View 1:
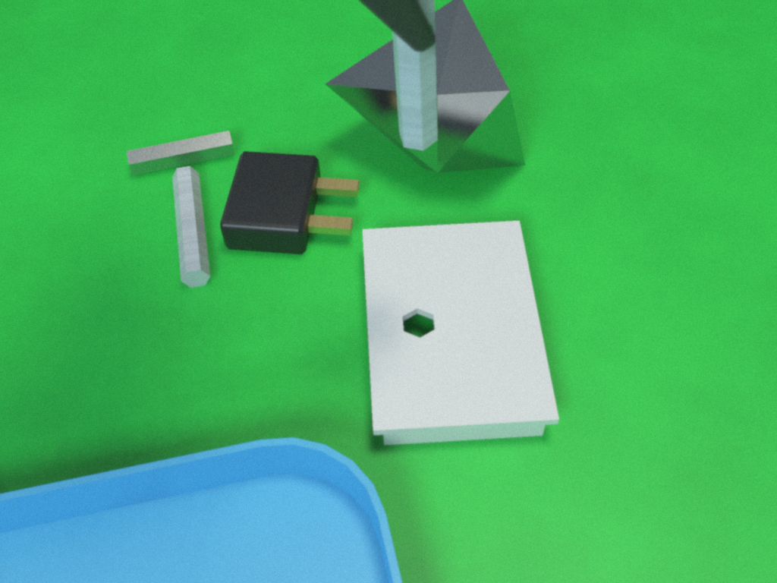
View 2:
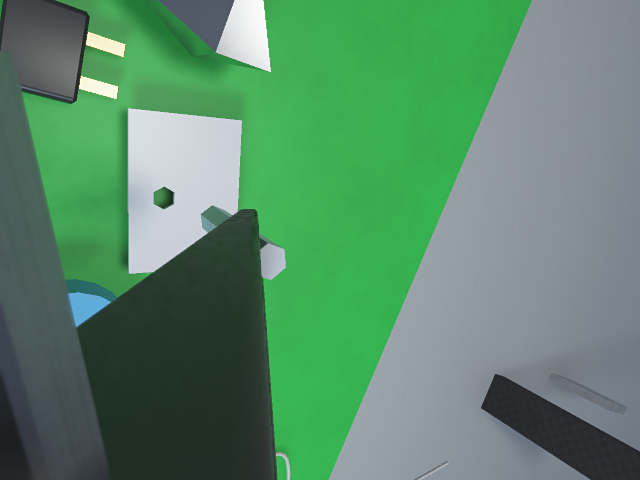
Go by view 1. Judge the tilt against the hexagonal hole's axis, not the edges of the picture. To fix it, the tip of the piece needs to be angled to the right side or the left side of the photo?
It needs to be angled to the left side.

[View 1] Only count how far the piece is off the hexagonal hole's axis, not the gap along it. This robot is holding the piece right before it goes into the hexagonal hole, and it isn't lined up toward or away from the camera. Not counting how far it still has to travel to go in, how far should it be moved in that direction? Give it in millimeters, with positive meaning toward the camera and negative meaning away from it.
+4 mm

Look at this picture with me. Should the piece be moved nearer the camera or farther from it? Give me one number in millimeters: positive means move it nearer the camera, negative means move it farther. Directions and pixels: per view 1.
+4 mm

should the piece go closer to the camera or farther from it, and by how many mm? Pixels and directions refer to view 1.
closer to the camera, 4 mm

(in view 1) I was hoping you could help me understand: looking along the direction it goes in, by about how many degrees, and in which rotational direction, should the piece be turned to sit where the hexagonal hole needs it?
9° clockwise

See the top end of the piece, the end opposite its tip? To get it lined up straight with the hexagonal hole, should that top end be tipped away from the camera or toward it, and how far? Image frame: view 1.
Away from the camera, 2 degrees.

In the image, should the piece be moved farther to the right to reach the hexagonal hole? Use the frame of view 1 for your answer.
Yes

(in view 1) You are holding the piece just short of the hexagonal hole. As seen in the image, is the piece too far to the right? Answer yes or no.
No
